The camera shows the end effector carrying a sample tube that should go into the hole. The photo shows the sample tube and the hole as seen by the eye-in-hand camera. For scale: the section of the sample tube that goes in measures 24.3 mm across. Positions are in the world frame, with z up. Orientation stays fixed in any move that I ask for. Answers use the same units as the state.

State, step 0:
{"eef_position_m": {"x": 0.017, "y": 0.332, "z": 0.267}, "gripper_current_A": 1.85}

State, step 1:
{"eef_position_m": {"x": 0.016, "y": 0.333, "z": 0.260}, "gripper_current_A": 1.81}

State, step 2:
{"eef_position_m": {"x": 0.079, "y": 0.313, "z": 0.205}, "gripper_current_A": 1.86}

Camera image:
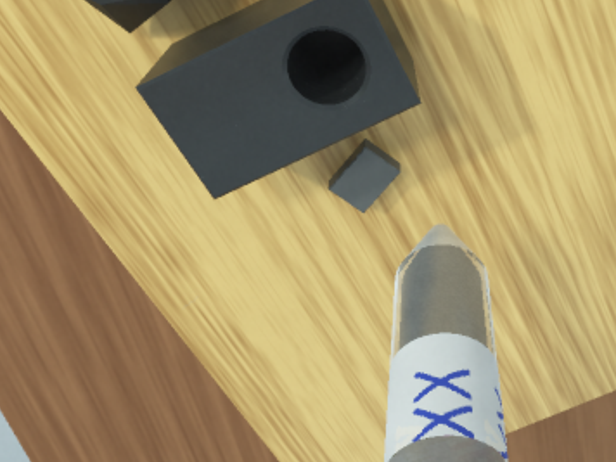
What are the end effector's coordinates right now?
{"x": 0.079, "y": 0.313, "z": 0.205}
